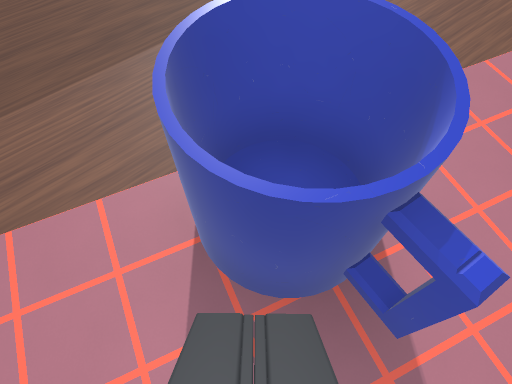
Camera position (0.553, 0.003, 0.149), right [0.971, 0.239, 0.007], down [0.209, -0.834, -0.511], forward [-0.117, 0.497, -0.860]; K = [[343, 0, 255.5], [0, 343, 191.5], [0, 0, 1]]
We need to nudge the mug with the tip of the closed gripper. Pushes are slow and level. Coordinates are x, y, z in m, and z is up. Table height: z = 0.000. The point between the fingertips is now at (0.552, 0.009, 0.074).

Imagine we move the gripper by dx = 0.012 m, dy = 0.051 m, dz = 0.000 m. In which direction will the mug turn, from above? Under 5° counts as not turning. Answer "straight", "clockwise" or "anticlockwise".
anticlockwise
